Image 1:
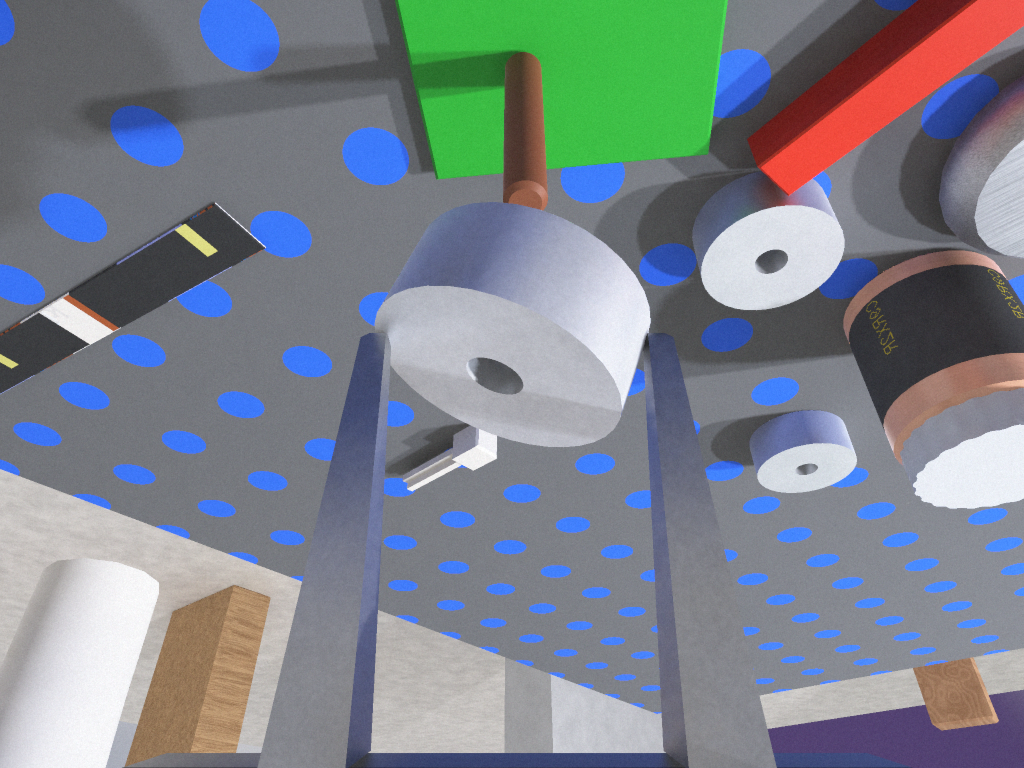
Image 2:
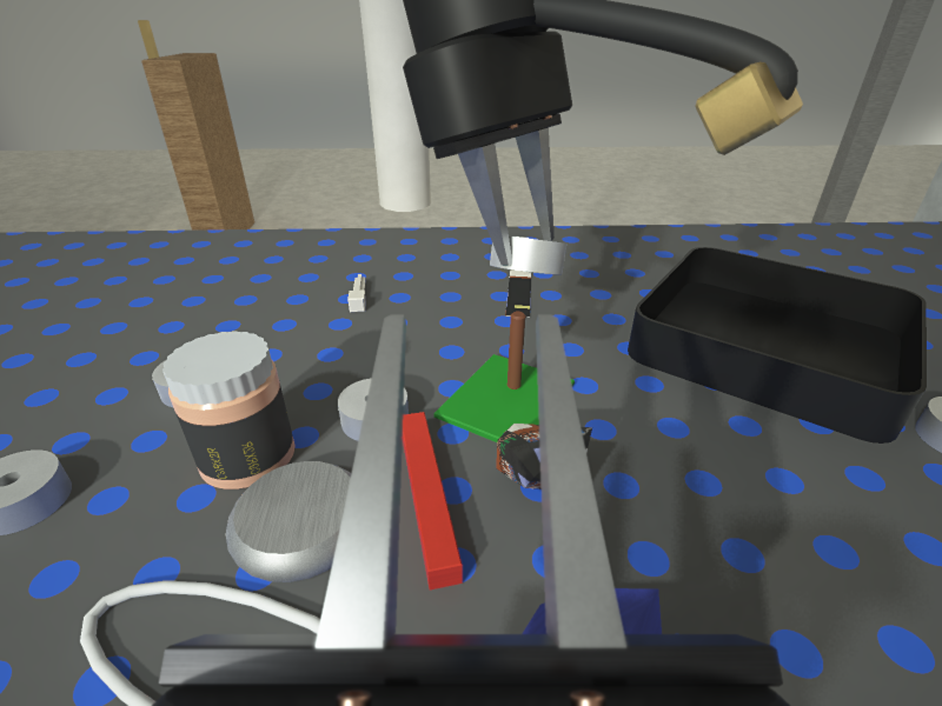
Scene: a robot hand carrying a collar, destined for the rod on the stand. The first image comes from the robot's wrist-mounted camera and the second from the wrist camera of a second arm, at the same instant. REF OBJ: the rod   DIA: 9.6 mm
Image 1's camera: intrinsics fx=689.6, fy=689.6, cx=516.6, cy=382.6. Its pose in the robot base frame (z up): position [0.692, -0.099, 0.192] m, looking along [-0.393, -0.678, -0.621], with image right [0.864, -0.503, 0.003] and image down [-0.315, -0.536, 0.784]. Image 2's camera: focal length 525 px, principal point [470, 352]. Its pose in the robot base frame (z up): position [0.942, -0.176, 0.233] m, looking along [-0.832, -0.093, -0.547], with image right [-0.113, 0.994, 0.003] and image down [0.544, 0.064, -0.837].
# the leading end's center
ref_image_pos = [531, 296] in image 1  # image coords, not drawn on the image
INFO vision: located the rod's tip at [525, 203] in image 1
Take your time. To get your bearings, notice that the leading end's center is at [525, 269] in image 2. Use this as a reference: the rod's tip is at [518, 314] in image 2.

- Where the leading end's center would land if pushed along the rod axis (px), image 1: [528, 188]
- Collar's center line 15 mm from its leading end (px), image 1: [501, 362]
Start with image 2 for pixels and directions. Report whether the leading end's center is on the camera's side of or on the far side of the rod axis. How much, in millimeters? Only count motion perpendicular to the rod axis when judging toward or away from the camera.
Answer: Camera's side, 2.4 mm
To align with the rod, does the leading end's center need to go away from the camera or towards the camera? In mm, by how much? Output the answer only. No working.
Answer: Away, 2.4 mm
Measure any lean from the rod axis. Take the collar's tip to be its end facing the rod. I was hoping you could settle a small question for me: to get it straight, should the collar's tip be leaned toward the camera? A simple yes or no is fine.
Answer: No
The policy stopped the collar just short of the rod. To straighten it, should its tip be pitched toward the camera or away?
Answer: Its tip should be pitched away from the camera.
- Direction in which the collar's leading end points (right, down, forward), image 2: [-0.12, 0.97, 0.22]
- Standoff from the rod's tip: 31.7 mm
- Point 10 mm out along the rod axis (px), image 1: [525, 233]
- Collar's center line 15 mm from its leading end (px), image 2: [529, 244]
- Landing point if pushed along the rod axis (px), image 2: [522, 316]
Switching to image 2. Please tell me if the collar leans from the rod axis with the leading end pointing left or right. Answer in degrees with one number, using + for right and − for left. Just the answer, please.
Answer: -4
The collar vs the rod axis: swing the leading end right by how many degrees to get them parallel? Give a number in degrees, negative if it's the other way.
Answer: +4
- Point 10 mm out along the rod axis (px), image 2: [519, 300]
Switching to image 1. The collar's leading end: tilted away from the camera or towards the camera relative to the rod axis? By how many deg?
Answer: Towards, 6°
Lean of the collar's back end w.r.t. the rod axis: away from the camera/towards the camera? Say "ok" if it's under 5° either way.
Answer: Away
